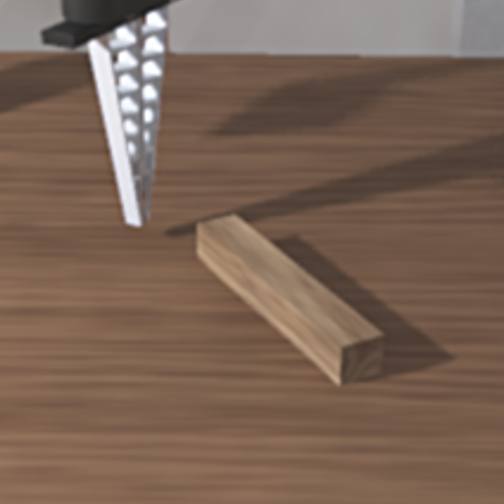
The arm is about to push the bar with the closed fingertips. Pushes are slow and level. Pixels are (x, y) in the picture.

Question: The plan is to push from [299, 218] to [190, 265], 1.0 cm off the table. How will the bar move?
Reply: It slides, and turns counterclockwise by about 30° (seen from above).
